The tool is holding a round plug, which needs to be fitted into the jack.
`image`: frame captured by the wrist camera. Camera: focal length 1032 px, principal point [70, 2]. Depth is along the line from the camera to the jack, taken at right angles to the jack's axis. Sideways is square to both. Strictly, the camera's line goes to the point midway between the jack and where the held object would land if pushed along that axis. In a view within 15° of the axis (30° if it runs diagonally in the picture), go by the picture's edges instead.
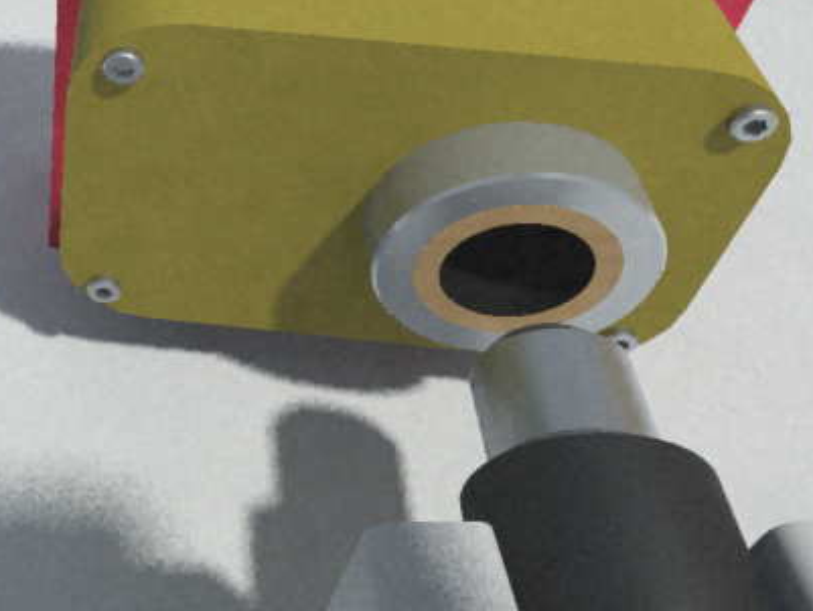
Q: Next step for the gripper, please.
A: Shift the round plug 3 mm towards the camera. Then push it straight in.
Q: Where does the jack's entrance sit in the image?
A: [515, 271]
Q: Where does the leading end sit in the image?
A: [542, 354]
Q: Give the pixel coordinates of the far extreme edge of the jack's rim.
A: [528, 315]
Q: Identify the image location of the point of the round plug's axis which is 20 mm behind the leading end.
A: [608, 571]
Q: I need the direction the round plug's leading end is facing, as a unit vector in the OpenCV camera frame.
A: [0.10, -0.61, 0.79]
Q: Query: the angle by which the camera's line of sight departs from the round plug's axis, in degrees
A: 57°
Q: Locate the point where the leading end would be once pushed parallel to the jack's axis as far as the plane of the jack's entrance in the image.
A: [523, 289]
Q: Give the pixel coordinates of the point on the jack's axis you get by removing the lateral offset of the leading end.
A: [535, 337]
